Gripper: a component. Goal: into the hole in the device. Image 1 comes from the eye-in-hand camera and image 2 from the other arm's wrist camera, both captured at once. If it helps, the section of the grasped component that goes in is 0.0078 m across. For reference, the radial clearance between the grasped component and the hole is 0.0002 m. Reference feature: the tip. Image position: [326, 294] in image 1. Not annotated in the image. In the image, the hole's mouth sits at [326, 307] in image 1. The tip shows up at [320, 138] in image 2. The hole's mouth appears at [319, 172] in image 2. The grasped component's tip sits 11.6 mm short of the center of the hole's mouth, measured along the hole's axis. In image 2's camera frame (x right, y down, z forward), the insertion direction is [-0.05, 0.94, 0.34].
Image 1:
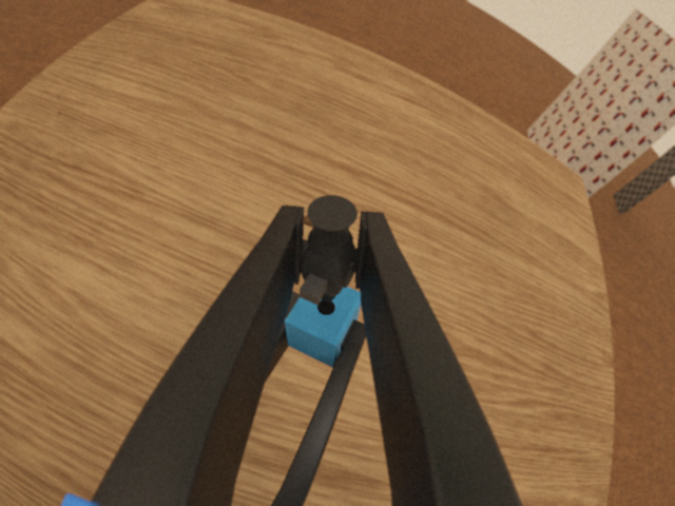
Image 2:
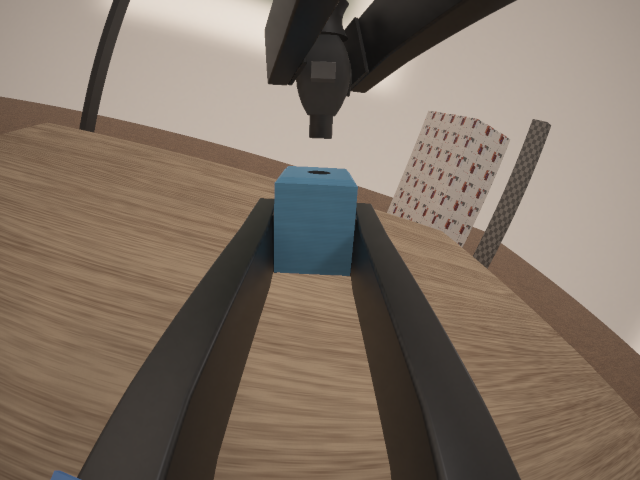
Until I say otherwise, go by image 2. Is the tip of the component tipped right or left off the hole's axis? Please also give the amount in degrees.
1° right
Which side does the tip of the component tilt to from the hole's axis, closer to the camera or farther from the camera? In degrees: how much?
1° closer
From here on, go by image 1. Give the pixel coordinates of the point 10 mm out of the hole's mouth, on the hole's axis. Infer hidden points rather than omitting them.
[327, 296]
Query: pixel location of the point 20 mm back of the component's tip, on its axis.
[328, 265]
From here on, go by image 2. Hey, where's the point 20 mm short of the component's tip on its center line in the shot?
[322, 79]
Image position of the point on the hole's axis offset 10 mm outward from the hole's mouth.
[320, 143]
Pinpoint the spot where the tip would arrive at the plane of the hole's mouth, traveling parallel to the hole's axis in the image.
[318, 172]
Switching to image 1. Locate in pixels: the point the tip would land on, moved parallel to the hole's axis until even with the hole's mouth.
[325, 307]
